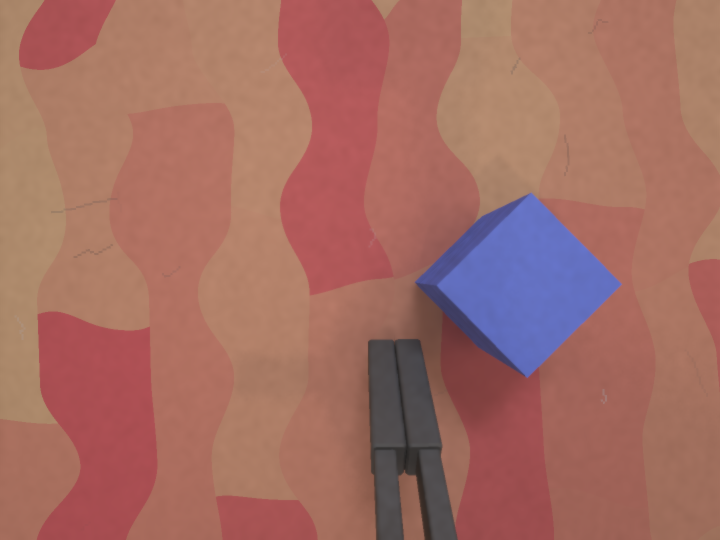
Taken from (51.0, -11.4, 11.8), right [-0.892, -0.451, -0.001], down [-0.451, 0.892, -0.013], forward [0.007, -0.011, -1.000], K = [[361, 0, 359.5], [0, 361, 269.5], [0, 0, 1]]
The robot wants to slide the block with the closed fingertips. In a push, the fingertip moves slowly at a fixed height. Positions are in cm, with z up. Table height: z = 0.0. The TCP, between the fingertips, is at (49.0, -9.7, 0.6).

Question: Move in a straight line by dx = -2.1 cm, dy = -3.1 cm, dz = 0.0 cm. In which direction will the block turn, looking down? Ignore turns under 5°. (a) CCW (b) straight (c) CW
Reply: a

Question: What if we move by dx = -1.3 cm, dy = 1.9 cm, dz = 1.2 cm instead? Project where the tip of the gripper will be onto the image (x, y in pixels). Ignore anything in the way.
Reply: (410, 444)
